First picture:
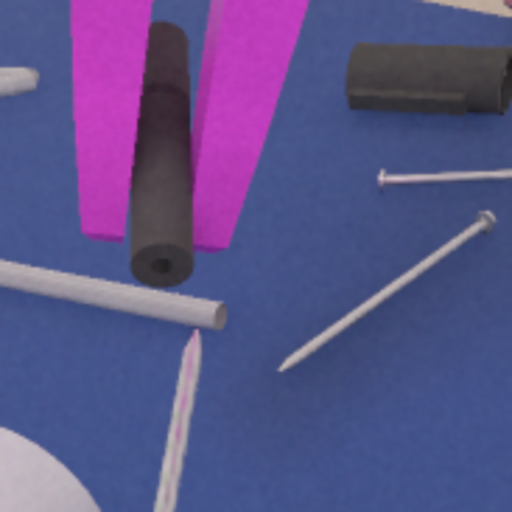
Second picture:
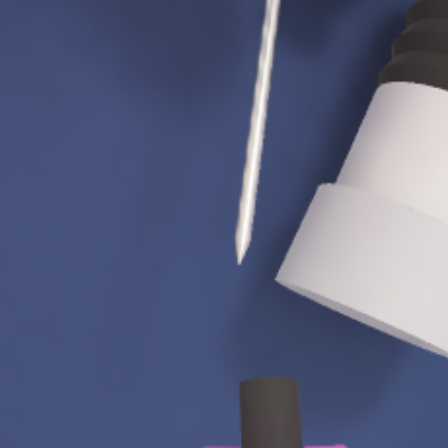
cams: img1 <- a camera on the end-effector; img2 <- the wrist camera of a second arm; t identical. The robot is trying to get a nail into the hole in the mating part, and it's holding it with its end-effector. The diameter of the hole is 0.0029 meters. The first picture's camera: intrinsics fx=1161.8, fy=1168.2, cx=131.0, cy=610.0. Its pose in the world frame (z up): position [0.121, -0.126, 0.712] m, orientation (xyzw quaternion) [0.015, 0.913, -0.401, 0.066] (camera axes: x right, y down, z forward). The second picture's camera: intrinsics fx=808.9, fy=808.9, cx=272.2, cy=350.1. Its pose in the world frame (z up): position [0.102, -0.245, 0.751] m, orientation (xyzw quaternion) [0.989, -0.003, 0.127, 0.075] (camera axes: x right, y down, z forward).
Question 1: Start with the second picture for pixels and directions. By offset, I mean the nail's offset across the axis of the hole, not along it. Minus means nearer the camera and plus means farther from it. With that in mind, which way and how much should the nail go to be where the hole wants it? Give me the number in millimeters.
+6.7 mm
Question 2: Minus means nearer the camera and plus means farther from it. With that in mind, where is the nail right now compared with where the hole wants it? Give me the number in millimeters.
-6.7 mm
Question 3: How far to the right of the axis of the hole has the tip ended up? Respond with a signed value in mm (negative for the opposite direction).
-3.3
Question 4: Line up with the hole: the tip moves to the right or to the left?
Right
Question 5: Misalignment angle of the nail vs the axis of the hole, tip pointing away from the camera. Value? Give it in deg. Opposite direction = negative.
-2
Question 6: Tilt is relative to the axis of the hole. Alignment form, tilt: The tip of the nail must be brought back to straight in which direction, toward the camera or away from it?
The tip must be brought back 2° away from the camera.
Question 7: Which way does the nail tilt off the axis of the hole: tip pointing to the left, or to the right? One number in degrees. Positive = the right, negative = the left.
-9
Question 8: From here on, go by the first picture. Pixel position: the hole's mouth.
[161, 266]
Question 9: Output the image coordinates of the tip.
[197, 329]
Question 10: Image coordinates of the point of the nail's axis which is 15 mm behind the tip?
[178, 435]
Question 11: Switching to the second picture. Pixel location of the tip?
[238, 264]
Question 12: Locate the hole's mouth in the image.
[268, 382]
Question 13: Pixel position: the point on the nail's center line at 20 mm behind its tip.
[255, 132]
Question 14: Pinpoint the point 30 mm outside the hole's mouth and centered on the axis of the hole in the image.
[258, 184]
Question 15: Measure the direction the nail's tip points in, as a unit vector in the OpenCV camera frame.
[-0.11, 0.96, -0.25]
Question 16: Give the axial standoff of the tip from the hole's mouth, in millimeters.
15.3
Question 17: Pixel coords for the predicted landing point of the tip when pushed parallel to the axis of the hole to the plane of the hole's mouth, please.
[243, 374]
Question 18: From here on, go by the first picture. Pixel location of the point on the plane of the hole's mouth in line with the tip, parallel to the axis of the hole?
[194, 230]
